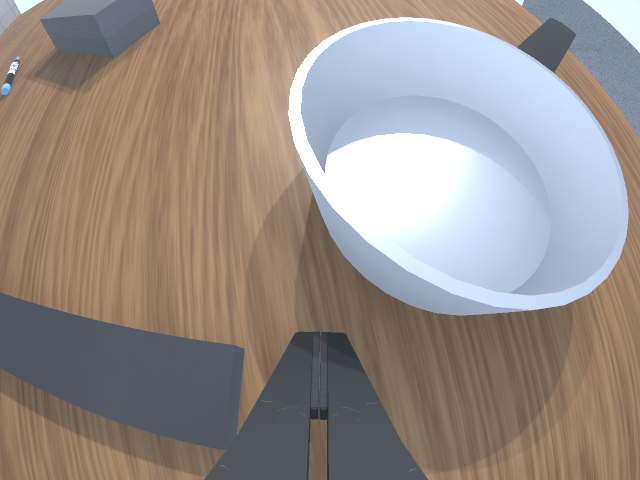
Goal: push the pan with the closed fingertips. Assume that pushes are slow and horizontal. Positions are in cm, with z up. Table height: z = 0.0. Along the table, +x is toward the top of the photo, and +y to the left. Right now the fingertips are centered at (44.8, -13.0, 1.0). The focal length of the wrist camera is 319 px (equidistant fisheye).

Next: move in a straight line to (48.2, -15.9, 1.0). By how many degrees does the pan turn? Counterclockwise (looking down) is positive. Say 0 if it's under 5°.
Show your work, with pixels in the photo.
The push goes from (320, 337) to (404, 232).
In the photo, it goes mostly up.
The center of mass is at (469, 150). Projected to the push's height, it's at (464, 159).
The push's line passes through the center of mass.
Pushing up, through the center of mass, slides it with almost no turn.
Answer: 0

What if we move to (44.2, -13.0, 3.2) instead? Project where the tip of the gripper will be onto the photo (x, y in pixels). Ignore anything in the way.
(320, 352)
